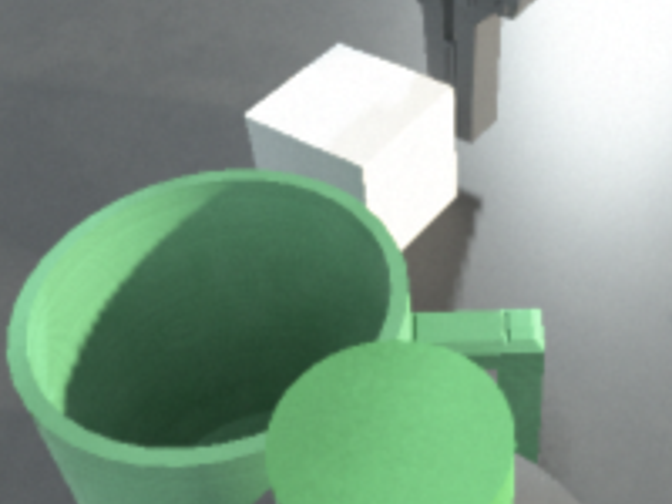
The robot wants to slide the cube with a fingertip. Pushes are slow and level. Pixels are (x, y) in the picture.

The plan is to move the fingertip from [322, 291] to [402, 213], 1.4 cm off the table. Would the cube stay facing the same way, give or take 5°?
No
